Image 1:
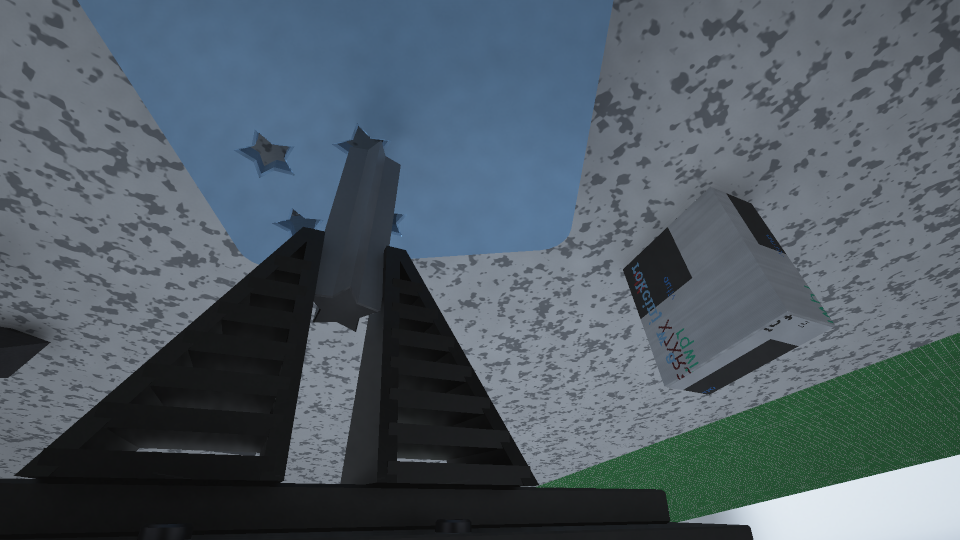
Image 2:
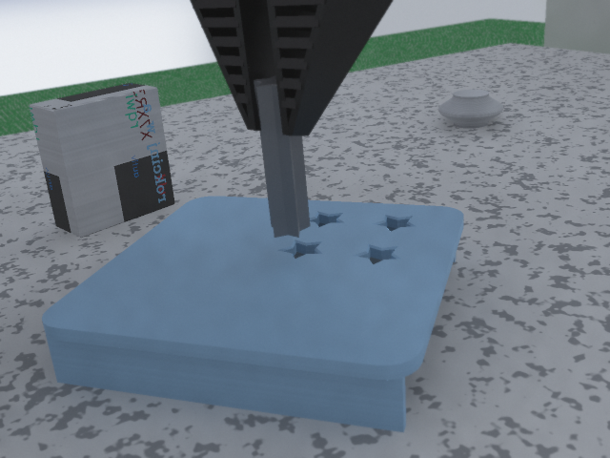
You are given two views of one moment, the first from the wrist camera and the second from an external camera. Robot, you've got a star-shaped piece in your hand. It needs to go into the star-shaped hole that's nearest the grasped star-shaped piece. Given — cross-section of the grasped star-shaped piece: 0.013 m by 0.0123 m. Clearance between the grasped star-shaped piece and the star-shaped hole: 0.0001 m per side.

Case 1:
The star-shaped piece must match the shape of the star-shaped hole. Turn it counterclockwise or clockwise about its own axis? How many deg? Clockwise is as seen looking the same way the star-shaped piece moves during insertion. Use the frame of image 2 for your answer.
counterclockwise, 27°

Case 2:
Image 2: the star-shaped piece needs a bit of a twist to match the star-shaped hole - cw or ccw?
ccw

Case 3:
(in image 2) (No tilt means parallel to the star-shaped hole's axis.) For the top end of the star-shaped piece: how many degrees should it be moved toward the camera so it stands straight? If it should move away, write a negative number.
-5°

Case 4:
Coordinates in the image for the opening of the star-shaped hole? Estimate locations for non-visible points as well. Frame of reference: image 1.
x=364, y=150

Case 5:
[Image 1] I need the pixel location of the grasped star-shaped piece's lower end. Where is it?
x=373, y=162

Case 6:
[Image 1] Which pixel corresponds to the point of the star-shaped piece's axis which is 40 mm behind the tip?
x=349, y=273

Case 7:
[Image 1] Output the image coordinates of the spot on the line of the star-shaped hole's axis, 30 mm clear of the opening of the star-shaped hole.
x=351, y=230

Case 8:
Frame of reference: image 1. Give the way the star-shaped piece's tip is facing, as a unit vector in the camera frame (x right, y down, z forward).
[-0.05, -0.71, 0.71]

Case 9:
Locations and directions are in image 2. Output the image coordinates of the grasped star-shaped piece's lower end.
x=289, y=230

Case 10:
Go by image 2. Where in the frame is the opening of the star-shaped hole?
x=302, y=248

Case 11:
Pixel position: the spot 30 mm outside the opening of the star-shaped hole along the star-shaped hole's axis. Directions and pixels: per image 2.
x=294, y=160

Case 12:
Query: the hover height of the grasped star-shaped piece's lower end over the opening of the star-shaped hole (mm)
6.9 mm

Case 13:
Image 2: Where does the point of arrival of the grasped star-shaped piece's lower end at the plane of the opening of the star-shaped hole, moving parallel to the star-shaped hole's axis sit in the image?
x=291, y=249

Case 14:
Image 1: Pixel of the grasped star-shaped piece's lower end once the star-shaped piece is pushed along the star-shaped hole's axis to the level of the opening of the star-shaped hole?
x=376, y=146
